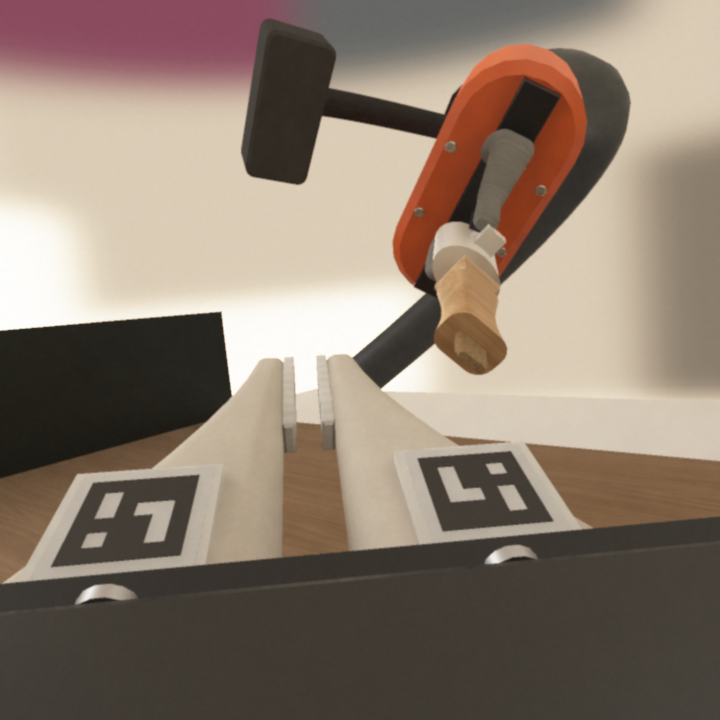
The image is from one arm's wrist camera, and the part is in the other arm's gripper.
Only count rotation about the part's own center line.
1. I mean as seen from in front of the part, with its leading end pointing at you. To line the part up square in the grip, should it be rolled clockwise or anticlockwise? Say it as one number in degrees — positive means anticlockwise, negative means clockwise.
17

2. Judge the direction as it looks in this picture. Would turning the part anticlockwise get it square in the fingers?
yes

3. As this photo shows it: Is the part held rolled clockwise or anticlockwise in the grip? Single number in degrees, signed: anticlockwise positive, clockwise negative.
-17
